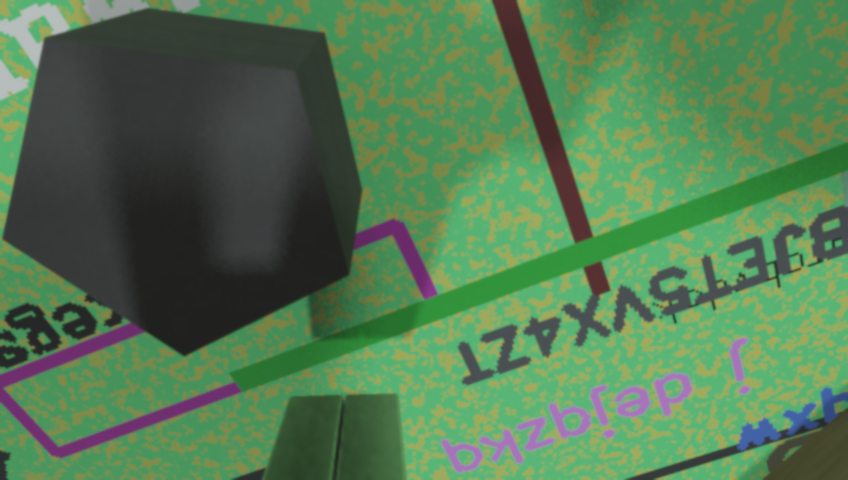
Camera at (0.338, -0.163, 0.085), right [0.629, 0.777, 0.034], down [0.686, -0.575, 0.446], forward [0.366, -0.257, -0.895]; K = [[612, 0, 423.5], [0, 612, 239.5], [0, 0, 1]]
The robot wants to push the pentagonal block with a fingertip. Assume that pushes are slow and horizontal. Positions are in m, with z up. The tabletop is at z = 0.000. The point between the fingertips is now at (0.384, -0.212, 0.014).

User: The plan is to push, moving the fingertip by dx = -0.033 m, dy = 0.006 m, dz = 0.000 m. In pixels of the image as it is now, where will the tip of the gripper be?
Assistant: (211, 250)

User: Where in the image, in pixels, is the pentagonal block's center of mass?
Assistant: (211, 166)

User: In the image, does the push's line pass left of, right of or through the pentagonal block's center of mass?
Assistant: Left of it

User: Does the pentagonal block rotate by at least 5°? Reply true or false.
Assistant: true
